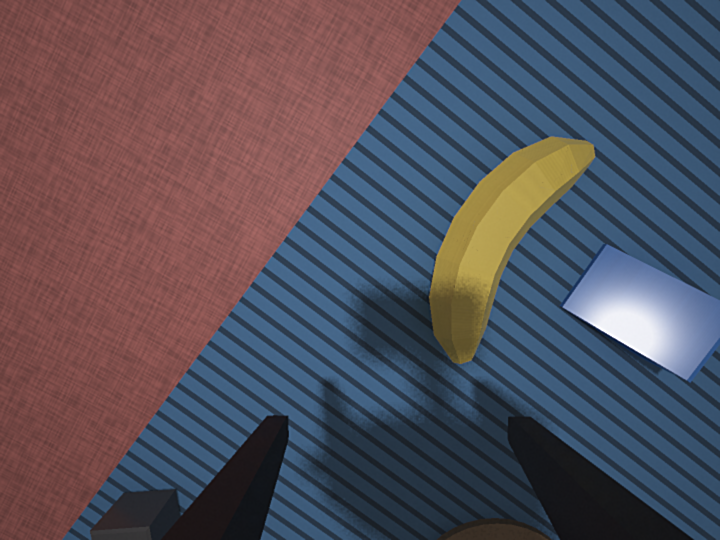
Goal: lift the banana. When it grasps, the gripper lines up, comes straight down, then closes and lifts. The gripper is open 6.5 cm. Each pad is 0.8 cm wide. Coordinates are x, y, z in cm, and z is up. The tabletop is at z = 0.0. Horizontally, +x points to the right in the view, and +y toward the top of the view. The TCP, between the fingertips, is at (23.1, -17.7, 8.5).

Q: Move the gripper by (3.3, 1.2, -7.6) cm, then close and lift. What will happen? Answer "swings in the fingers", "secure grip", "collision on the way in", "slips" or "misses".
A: secure grip

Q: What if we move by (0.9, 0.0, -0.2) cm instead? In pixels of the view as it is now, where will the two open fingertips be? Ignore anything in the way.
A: (320, 423) and (536, 424)

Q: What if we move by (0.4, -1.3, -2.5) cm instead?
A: (312, 423) and (490, 424)

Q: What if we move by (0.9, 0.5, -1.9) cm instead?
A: (326, 383) and (515, 384)

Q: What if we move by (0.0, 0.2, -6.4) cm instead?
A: (315, 349) and (457, 350)
